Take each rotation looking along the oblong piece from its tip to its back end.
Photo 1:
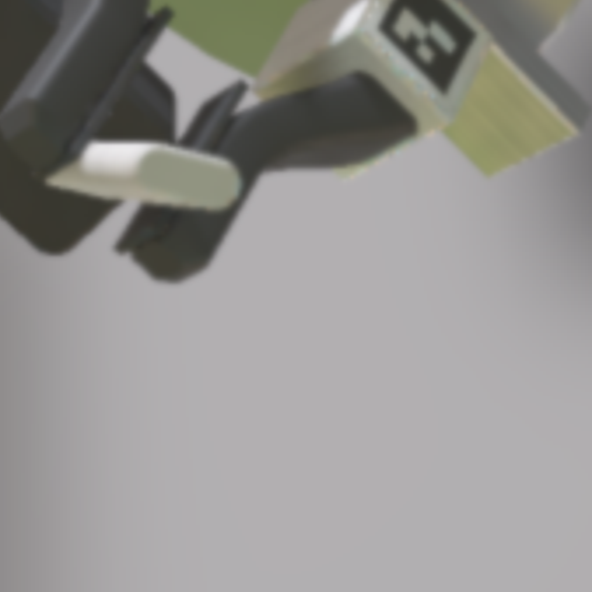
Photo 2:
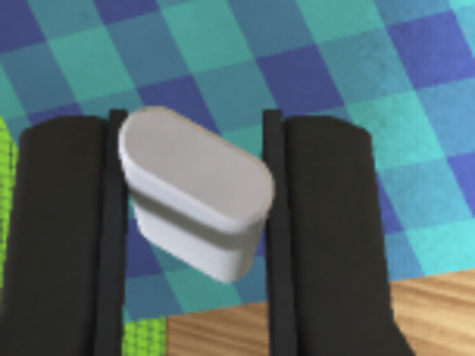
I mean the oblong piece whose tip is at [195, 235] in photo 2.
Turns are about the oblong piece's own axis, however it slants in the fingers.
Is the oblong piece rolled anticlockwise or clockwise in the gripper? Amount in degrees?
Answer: anticlockwise, 29°
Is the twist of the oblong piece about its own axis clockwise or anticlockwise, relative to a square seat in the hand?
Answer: anticlockwise
